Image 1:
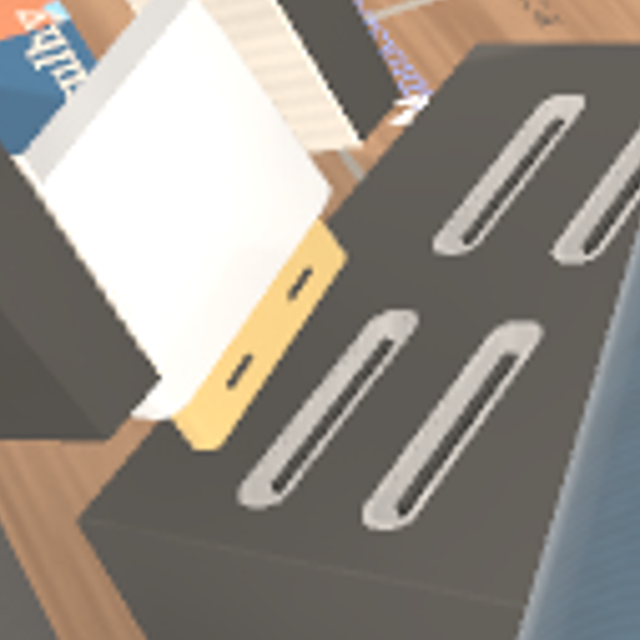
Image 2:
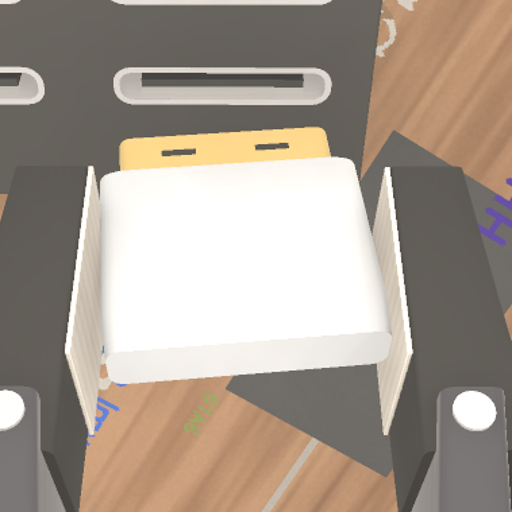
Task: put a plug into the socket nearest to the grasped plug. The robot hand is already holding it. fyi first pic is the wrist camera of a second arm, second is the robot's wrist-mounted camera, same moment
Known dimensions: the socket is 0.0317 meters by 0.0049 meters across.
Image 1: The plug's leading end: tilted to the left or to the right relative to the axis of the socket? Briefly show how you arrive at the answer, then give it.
Leading end at (272, 349)
30 mm back along its center line: (133, 160)
If it were straight, that would be at (167, 142)
The difference has a component of 38.2 px to the left
At about 9.23 px/mm, that's 38.2 / 9.23 = 4.1 mm
Its rear end leans asin(4.1 / 30) = 8° that way, so its leading end points to the right
=> Right

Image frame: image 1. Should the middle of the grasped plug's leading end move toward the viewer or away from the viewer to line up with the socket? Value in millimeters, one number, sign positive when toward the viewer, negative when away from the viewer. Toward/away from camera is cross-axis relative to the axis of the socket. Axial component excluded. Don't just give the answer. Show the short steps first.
Image 1: leading end at (272, 349), socket at (330, 404)
Image 2: leading end at (223, 142), socket at (222, 86)
Let g be the gap along the axis, d the offset away from image 1's camera, and s the offset to the right in image 1
s ≈ -3.1 mm
In image 1 it looks 8.6 mm out along the axis: 0.82 g + 0.57 d = 8.6
In image 2 it looks 0.3 mm across the axis (right is positive): -0.62 d - 0.79 s = 0.3
Solving: g = 8.1 mm, d = 3.5 mm
=> 3.5

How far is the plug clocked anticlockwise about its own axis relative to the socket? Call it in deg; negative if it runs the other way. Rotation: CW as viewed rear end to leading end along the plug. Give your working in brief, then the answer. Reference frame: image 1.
Across its leading end, its midline runs from (203, 451) to (337, 254)
Matched to the socket, that would run from (203, 451) to (337, 254)
So it's rolled about 0°
=> 0

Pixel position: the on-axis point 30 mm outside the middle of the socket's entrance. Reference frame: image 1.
(229, 201)

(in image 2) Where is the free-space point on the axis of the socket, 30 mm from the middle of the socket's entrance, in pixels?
(219, 218)

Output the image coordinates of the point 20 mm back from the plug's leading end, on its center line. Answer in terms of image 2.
(235, 243)

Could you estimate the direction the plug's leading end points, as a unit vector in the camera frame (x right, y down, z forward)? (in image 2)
[-0.10, -0.78, 0.62]

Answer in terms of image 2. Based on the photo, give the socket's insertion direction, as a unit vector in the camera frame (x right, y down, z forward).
[0.00, -0.71, 0.70]

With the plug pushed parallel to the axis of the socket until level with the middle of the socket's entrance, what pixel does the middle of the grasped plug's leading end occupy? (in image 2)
(224, 110)

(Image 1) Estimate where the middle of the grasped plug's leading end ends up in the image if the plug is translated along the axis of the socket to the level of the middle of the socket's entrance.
(298, 401)
